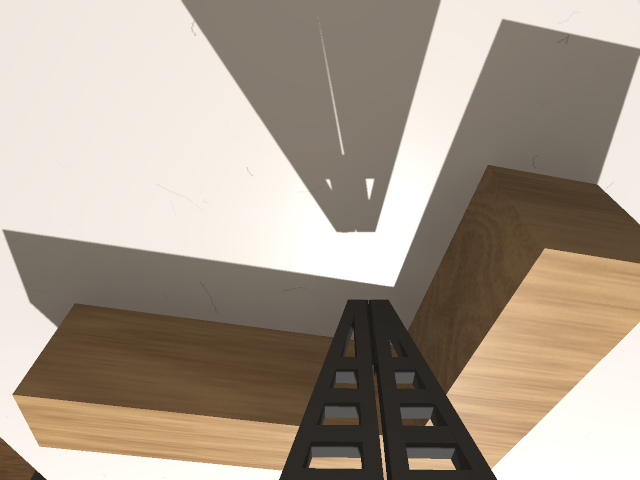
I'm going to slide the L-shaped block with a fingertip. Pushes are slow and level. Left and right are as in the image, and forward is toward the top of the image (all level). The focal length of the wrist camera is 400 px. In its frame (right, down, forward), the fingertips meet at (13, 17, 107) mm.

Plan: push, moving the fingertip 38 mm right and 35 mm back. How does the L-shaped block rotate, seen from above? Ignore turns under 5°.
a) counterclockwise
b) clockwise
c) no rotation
b

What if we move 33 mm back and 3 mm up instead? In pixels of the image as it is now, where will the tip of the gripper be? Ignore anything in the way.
(360, 386)

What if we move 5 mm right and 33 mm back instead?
(376, 377)

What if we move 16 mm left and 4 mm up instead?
(305, 315)
